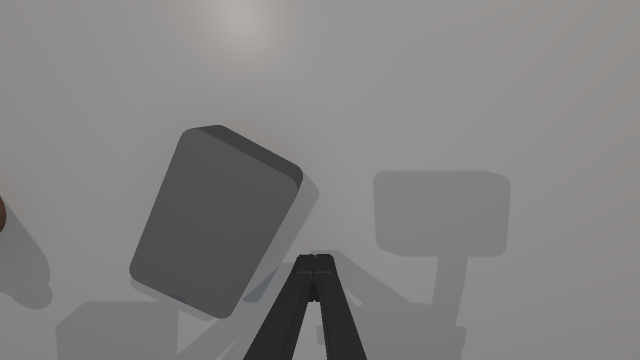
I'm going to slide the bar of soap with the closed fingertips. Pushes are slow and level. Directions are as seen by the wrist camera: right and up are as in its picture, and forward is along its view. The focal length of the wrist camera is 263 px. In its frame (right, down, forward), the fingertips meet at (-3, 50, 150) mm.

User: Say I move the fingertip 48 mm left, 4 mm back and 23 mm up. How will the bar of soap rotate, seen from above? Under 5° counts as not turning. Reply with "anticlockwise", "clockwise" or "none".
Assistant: none

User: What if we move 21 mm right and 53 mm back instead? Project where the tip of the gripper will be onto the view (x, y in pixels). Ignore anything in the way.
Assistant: (370, 315)

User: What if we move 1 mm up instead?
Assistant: (315, 266)
